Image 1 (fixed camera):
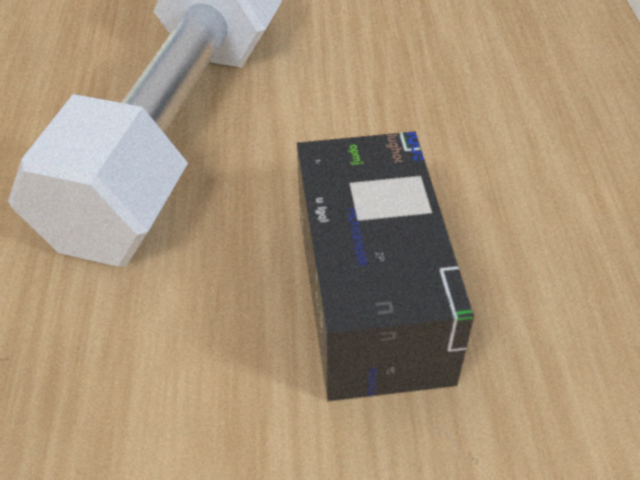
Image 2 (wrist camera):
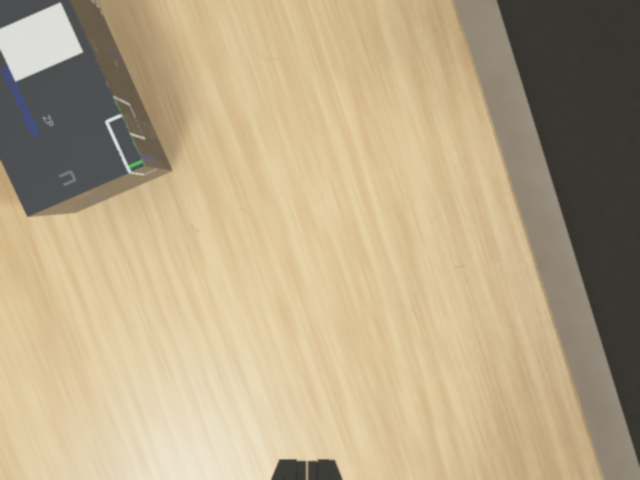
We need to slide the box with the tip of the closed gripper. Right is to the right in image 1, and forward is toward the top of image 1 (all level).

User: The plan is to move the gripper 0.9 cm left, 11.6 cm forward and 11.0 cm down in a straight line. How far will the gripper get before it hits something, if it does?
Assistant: All the way
